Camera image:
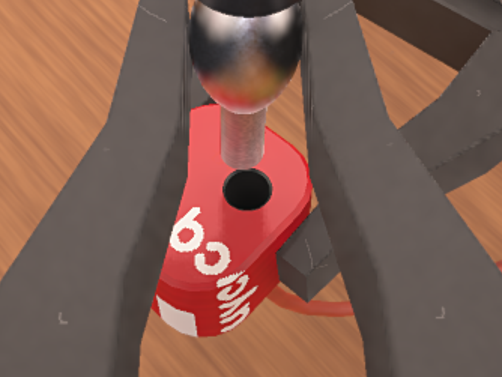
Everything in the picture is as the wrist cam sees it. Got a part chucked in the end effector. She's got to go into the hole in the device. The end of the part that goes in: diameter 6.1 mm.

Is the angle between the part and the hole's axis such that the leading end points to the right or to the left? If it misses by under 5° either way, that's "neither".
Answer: neither

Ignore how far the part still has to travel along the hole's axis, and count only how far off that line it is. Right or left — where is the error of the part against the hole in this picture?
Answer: Left

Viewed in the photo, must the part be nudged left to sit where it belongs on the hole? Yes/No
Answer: No

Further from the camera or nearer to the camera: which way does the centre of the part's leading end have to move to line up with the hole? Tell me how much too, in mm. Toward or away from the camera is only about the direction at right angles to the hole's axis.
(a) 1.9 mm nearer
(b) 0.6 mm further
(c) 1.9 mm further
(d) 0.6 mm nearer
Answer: a

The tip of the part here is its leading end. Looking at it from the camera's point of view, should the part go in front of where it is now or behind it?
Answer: front

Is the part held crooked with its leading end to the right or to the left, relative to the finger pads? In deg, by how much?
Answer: Left, 2°

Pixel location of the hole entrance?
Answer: (247, 188)

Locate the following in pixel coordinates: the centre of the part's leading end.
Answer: (241, 152)

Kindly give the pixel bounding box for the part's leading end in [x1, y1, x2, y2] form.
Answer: [220, 134, 263, 170]

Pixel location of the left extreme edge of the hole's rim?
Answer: (224, 189)

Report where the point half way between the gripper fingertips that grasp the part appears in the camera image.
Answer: (245, 27)

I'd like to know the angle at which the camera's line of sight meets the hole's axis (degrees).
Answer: 31°

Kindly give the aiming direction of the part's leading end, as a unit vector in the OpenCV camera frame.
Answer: [-0.01, 0.68, 0.73]

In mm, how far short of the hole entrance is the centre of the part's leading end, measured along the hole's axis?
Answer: 6.7 mm

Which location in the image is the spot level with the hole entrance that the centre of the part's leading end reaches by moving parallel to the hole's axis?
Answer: (242, 178)

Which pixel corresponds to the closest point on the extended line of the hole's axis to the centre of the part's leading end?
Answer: (246, 163)

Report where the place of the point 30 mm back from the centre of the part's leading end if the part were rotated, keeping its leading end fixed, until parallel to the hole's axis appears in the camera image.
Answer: (236, 4)
